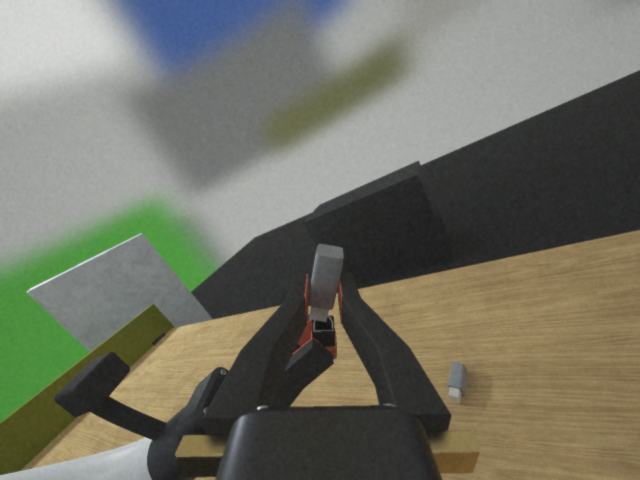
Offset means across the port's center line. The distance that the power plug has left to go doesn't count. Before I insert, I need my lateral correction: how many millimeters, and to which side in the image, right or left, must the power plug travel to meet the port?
3.3 mm, right

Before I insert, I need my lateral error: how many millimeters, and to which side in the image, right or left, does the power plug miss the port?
3.3 mm, left

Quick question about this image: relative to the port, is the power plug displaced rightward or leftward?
It's displaced leftward.

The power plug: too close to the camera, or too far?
Too close

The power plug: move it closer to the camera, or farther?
Farther

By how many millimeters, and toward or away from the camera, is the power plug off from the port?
1.8 mm toward the camera.

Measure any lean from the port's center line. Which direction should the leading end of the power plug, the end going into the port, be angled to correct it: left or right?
right
